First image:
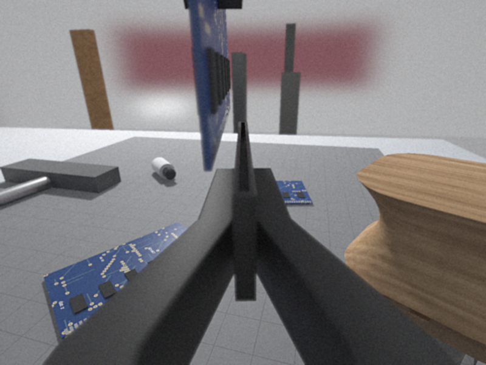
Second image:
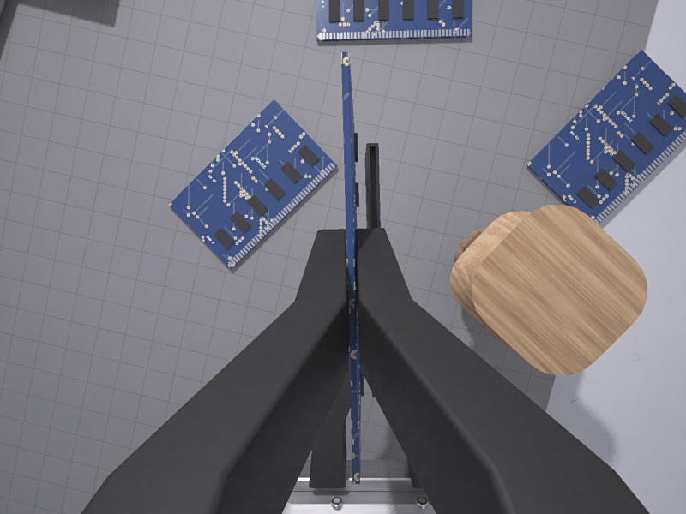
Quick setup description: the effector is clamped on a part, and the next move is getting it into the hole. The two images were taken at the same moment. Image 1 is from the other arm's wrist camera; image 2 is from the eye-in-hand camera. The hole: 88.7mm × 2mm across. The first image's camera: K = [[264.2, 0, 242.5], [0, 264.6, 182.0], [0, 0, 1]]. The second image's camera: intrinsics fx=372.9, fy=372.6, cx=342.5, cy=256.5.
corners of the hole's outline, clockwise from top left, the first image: (241, 122), (245, 122), (249, 187), (238, 187)
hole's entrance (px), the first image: (243, 140)
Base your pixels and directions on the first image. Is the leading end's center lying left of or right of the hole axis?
left
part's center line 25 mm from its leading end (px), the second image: (354, 264)
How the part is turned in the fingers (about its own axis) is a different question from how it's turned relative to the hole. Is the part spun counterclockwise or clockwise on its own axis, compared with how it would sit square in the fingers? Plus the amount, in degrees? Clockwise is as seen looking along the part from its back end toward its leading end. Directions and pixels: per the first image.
0 degrees
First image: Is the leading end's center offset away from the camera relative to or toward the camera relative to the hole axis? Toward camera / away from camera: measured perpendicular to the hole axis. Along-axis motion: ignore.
away
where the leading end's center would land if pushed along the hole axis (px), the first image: (223, 137)
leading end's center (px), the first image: (223, 126)
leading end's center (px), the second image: (355, 258)
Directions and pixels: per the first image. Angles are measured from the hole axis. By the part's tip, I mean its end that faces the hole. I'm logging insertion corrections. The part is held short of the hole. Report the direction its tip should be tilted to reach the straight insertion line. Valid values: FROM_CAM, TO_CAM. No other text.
TO_CAM
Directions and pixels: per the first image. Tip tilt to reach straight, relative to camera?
2° toward the camera.
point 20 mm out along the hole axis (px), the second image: (378, 275)
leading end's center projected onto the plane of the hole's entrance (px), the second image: (355, 257)
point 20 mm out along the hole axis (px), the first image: (242, 76)
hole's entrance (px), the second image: (375, 271)
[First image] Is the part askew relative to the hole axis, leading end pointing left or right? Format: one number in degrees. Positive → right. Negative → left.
1
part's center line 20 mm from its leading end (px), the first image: (219, 63)
